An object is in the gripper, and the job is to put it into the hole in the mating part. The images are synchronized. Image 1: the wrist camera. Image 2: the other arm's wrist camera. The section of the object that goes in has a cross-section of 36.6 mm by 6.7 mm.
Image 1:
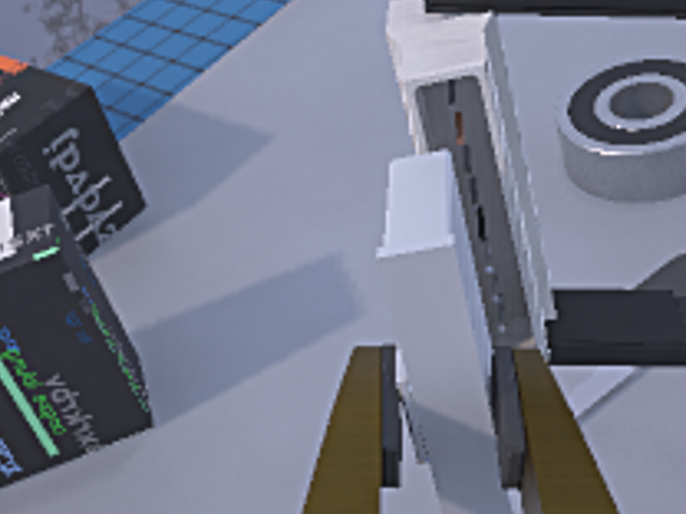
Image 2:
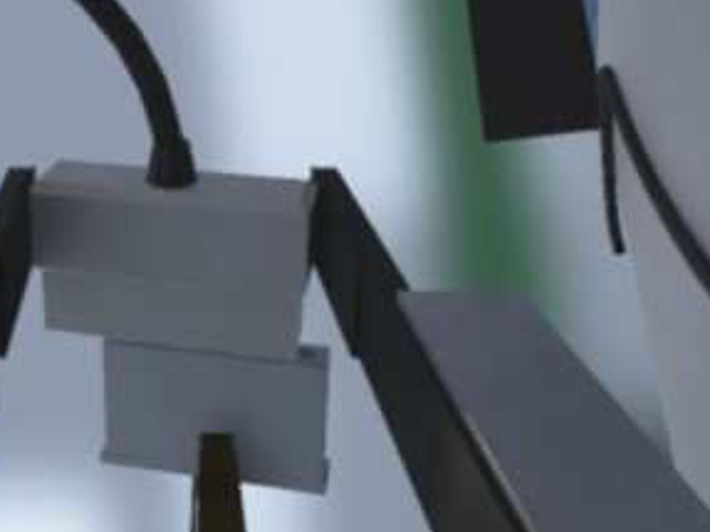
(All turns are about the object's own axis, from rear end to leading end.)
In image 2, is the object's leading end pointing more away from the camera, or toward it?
toward
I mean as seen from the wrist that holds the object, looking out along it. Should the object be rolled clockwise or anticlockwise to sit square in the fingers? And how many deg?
clockwise, 13.6 degrees
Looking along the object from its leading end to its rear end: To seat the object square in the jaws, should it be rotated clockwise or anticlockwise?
anticlockwise
